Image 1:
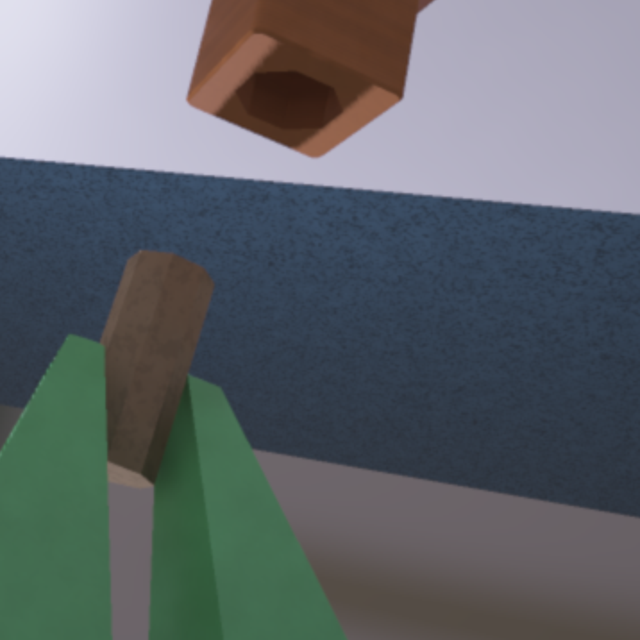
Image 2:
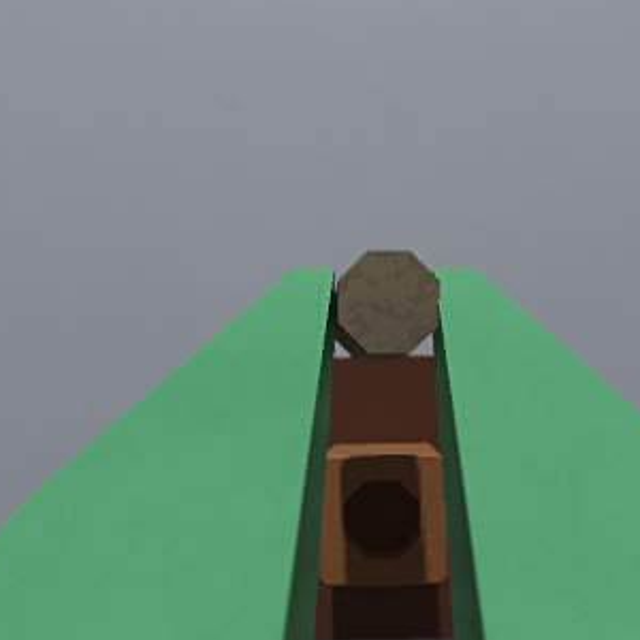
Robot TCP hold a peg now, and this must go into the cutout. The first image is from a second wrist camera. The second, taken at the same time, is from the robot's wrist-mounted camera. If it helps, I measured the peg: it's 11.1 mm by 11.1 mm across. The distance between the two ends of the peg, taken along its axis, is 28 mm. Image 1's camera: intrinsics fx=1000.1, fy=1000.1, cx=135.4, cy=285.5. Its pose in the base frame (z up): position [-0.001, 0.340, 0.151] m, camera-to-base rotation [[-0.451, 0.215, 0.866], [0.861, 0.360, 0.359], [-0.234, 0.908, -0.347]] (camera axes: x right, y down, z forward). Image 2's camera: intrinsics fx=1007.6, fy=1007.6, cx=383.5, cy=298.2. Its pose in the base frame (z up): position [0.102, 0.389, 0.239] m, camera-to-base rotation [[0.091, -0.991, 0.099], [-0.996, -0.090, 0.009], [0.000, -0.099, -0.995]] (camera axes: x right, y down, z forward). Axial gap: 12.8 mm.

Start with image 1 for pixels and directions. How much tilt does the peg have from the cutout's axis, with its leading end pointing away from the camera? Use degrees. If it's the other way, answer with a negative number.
1
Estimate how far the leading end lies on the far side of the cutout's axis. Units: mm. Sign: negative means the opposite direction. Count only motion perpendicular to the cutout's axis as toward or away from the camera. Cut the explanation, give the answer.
26.5
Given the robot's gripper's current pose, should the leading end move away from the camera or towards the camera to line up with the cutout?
Towards
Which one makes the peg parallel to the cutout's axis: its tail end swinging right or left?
Right
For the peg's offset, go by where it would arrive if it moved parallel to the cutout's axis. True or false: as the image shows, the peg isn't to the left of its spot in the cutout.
False
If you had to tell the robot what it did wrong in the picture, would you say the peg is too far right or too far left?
I'd say it's too far left.
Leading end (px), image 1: (171, 271)
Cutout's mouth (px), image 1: (288, 101)
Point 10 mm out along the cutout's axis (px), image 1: (272, 179)
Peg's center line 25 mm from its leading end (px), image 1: (114, 448)
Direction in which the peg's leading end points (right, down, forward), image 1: [0.30, -0.88, 0.37]
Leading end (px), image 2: (374, 321)
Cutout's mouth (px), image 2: (382, 520)
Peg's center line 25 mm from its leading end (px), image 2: (387, 304)
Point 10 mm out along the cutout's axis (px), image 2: (381, 528)
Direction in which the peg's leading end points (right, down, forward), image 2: [-0.07, 0.10, 0.99]
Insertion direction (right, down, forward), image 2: [0.00, 0.10, 1.00]
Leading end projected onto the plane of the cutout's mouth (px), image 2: (375, 327)
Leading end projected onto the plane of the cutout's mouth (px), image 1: (191, 188)
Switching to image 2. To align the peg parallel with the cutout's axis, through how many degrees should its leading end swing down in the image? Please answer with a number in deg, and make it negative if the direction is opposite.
0
